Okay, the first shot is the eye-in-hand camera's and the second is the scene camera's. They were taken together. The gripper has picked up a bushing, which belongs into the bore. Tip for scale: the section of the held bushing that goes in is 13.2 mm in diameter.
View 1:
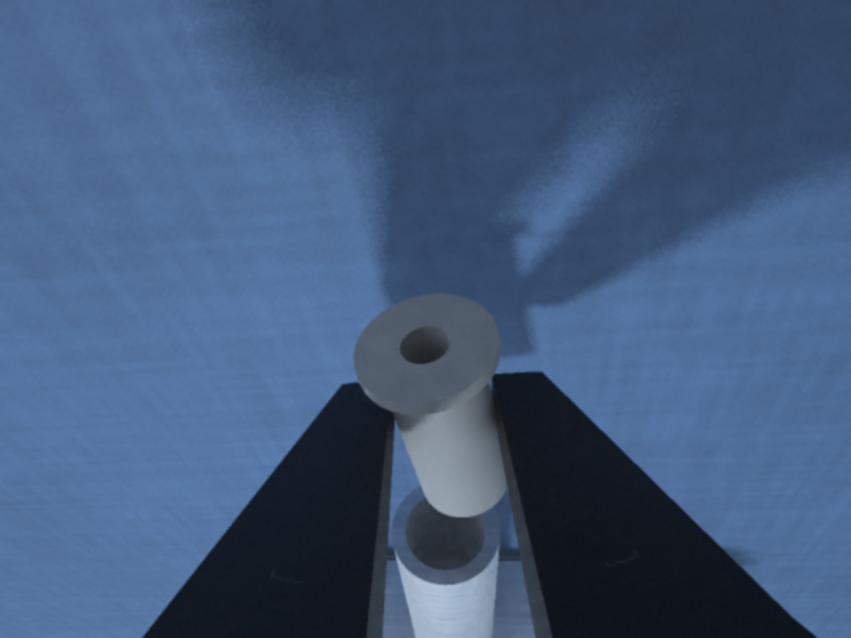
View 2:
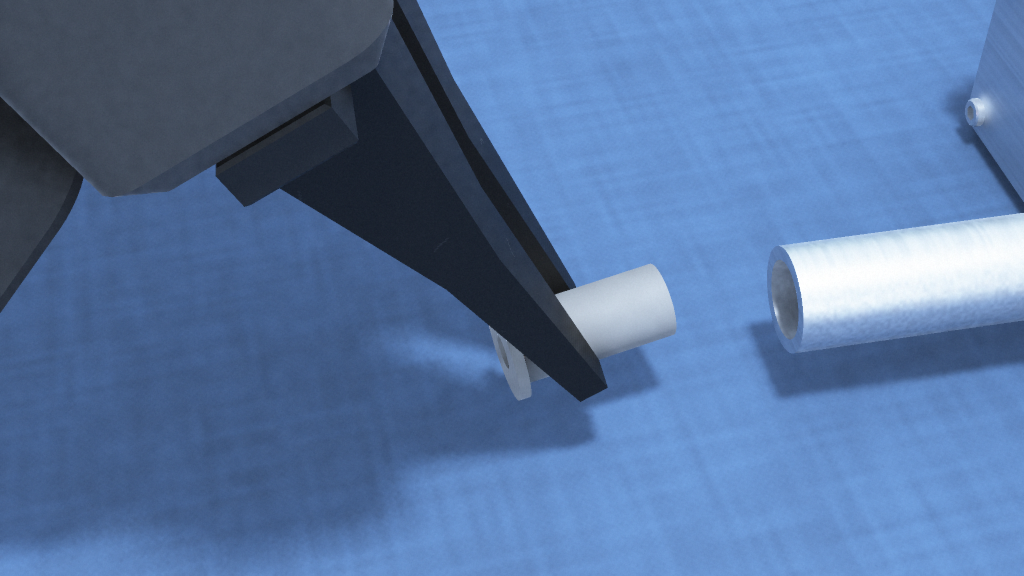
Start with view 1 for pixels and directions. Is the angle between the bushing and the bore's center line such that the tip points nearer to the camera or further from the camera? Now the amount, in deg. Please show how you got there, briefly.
Tip at (465, 477)
20 mm back along its center line: (439, 394)
If it were straight, that would be at (463, 405)
The difference has a component of 13.5 px further from the camera
At about 6.57 px/mm, that's 13.5 / 6.57 = 2.1 mm
Its tail end leans asin(2.1 / 20) = 6° that way, so its tip points nearer to the camera
Final answer: Nearer, 6 degrees

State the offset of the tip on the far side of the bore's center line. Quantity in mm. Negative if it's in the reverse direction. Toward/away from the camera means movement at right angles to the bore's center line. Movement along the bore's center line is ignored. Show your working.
View 1: tip at (465, 477), bore at (445, 529)
View 2: tip at (661, 299), bore at (784, 299)
Let g be the gap along the axis, d the offset away from view 1's camera, and s the offset to the right in view 1
s ≈ 3.6 mm
In view 1 it looks 7.3 mm out along the axis: 0.38 g + 0.92 d - 0.04 s = 7.3
In view 2 it looks 21.0 mm out along the axis: 0.95 g + 0.21 d + 0.21 s = 21.0
Solving: g = 21.5 mm, d = -0.8 mm
Final answer: -0.8

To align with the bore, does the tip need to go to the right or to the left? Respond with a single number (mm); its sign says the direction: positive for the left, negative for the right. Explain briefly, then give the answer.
Tip at (465, 477), bore at (445, 529)
Gap along the axis ≈ 21.4 mm
Pushed straight in, it lands at (466, 532)
Its miss has a component of 20.4 px to the right
Scale that way ≈ 5.69 px/mm
Offset = 20.4 / 5.69 = 3.6 mm
Final answer: 3.6

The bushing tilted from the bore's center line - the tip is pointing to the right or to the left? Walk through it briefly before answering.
Tip at (465, 477)
20 mm back along its center line: (439, 394)
If it were straight, that would be at (463, 405)
The difference has a component of 23.0 px to the left
At about 7.77 px/mm, that's 23.0 / 7.77 = 3.0 mm
Its tail end leans asin(3.0 / 20) = 9° that way, so its tip points to the right
Final answer: Right
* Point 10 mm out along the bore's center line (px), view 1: (443, 505)
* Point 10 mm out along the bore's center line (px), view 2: (729, 307)
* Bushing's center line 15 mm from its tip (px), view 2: (581, 325)
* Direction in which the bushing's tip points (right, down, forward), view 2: [0.94, -0.30, 0.15]
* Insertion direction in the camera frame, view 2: [0.99, -0.13, 0.11]
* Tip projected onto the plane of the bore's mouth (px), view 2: (778, 283)

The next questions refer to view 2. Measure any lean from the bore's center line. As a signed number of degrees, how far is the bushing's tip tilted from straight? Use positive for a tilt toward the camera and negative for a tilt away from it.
-2°
